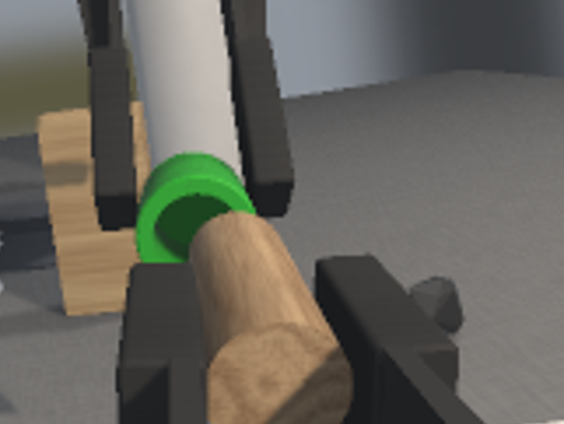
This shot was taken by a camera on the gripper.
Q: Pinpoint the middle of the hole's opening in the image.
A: (197, 237)

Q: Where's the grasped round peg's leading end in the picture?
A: (236, 258)

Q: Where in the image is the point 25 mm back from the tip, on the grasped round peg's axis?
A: (252, 308)

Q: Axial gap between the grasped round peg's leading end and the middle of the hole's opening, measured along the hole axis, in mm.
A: Unclear when looking along the axis: about 4 to 21 mm. A look from the side would help.

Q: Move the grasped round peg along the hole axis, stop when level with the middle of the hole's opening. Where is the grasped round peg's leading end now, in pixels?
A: (229, 234)

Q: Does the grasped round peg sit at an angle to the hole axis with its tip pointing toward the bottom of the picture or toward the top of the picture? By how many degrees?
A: 0°
